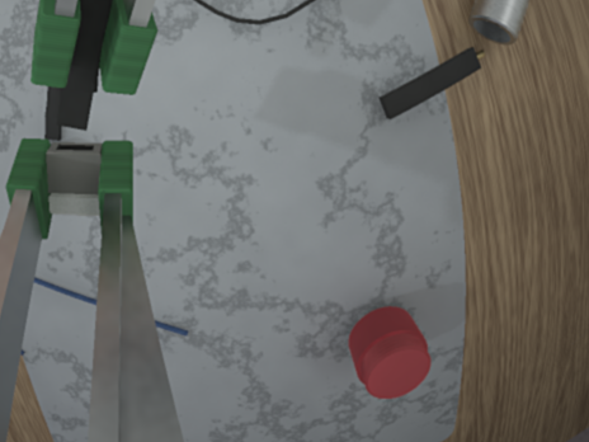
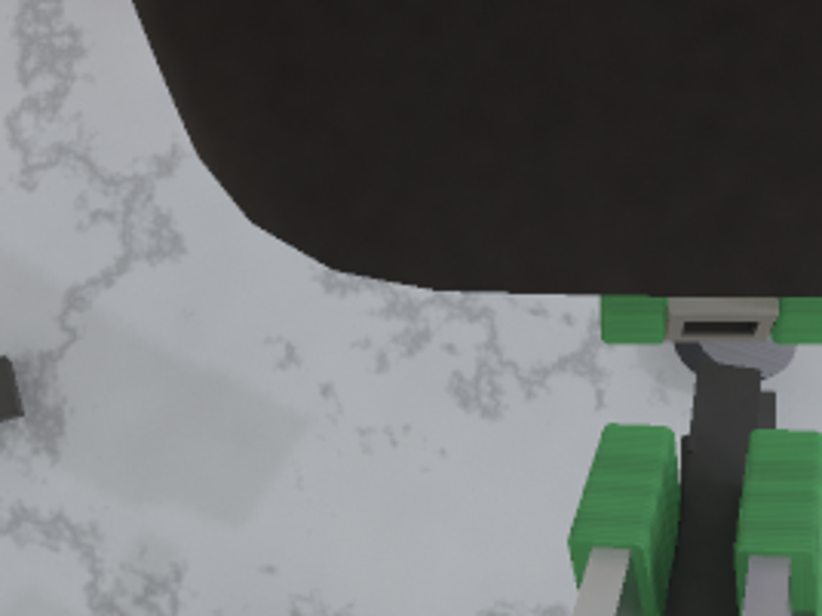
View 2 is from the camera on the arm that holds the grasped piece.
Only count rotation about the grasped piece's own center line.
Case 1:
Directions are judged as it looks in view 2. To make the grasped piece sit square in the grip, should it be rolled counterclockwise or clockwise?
Counterclockwise
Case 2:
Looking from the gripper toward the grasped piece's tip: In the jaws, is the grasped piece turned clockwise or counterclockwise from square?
Clockwise
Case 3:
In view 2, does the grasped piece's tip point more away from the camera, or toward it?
Away
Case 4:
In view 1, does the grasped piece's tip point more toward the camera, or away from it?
Away
